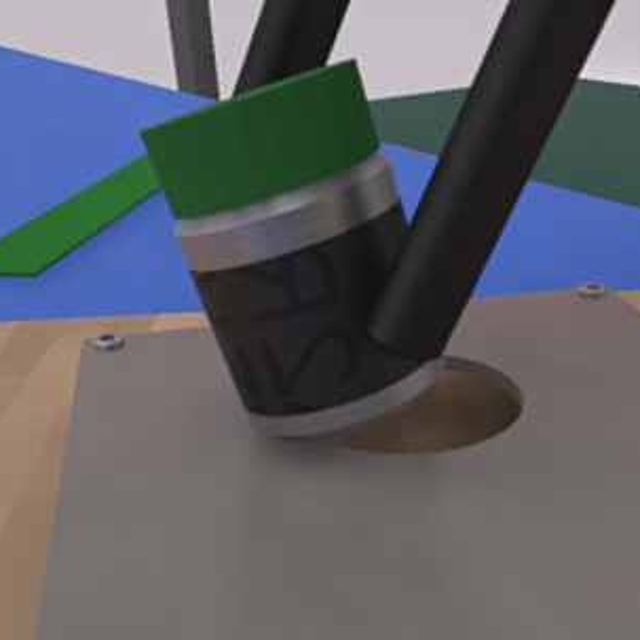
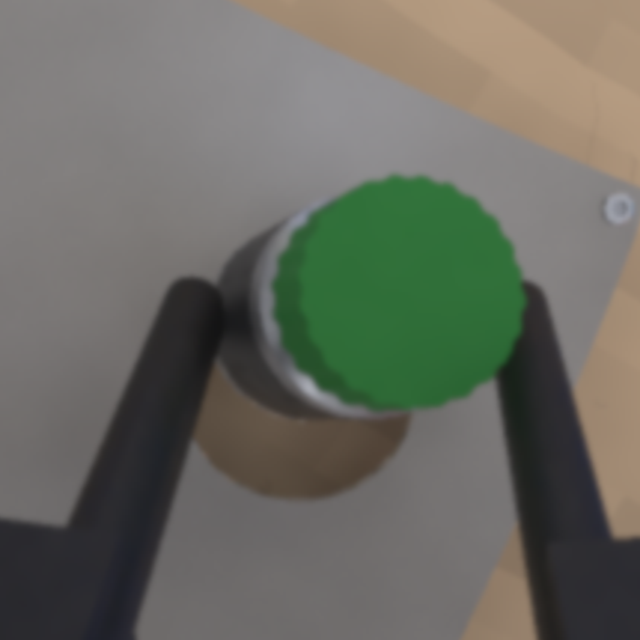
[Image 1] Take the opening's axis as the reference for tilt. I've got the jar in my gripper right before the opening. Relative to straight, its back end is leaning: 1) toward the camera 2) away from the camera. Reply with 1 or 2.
2
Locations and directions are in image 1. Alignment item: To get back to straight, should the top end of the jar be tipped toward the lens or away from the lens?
The top end should be tipped 4.3° toward the lens.
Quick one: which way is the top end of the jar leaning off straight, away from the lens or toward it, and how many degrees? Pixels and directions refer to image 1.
Away from the lens, 4.3°
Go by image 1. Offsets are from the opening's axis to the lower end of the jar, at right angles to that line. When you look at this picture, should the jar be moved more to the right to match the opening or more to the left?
right
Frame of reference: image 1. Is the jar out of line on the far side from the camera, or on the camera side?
On the camera side, 7 mm.
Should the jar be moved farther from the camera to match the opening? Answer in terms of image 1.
Yes
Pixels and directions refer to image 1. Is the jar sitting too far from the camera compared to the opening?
No
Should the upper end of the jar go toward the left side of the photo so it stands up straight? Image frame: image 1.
No
